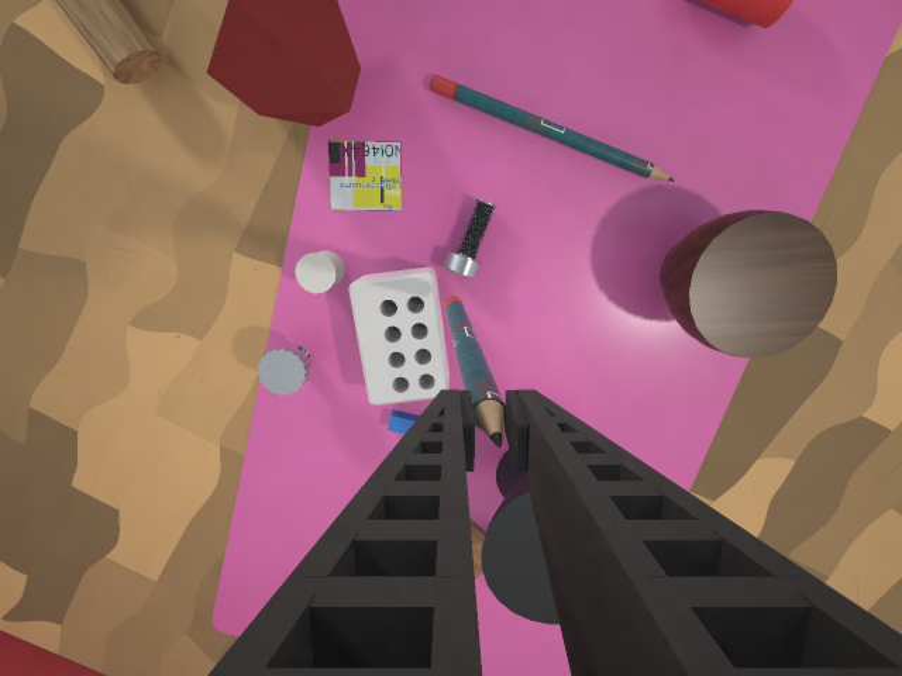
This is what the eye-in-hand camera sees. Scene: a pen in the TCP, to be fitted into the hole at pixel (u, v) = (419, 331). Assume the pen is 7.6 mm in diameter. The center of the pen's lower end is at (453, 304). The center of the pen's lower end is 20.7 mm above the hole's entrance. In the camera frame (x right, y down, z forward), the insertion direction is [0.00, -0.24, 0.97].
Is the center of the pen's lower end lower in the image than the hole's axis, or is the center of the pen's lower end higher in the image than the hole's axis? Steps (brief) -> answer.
Leading end at (453, 304), hole at (419, 331)
Gap along the axis ≈ 20.7 mm
Pushed straight in, it lands at (453, 296)
Its miss has a component of 34.7 px toward the top of the picture
Scale that way ≈ 2.03 px/mm
Offset = 34.7 / 2.03 = 17.1 mm
So: higher

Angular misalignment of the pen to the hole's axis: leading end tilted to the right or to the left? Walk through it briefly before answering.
Leading end at (453, 304)
50 mm back along its center line: (462, 333)
If it were straight, that would be at (453, 329)
The difference has a component of 8.8 px to the right
At about 2.95 px/mm, that's 8.8 / 2.95 = 3.0 mm
Its tail end leans asin(3.0 / 50) = 3° that way, so its leading end points to the left
So: left

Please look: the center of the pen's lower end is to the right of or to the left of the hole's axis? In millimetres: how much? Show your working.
Leading end at (453, 304), hole at (419, 331)
Gap along the axis ≈ 20.7 mm
Pushed straight in, it lands at (453, 296)
Its miss has a component of 34.0 px to the right
Scale that way ≈ 2.07 px/mm
Offset = 34.0 / 2.07 = 16.4 mm
So: 16.4 mm right

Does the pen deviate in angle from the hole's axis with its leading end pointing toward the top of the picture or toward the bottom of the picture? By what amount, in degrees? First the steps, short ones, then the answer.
Leading end at (453, 304)
50 mm back along its center line: (462, 333)
If it were straight, that would be at (453, 329)
The difference has a component of 3.5 px toward the bottom of the picture
At about 2.87 px/mm, that's 3.5 / 2.87 = 1.2 mm
Its tail end leans asin(1.2 / 50) = 1° that way, so its leading end points toward the top of the picture
So: 1° up
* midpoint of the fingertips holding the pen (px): (487, 409)
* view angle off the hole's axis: 14°
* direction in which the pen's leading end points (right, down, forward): [-0.06, -0.26, 0.96]
